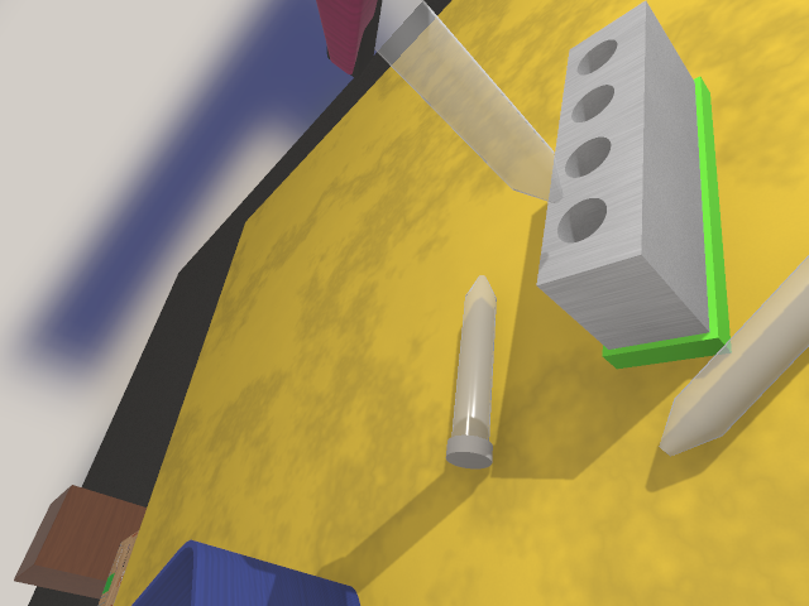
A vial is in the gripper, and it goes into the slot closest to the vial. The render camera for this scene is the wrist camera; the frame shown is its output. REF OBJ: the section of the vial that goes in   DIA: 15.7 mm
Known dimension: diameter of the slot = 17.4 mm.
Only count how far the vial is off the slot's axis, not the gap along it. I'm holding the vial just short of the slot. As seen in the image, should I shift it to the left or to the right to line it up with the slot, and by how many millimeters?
To the right, 0.6 mm
